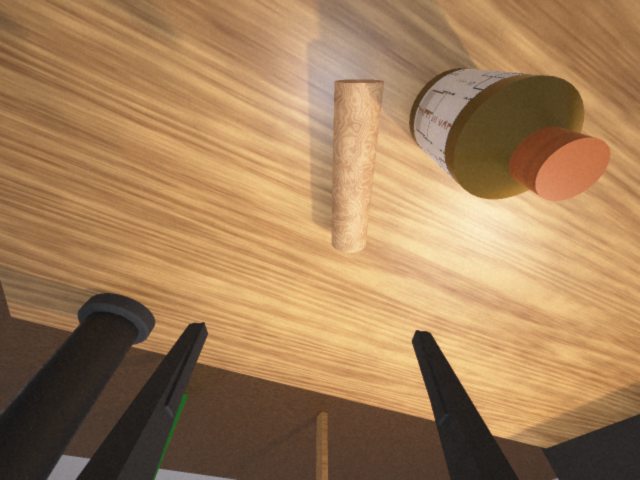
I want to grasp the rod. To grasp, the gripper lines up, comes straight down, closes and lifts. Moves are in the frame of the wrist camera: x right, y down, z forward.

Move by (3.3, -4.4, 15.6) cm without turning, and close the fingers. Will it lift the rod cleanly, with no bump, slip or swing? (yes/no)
yes

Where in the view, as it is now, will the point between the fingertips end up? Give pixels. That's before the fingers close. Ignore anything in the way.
(347, 238)

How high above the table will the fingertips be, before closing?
1.5 cm

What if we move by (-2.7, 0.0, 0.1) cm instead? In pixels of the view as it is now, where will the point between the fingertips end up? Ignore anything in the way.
(252, 330)

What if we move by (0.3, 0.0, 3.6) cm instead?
(318, 310)
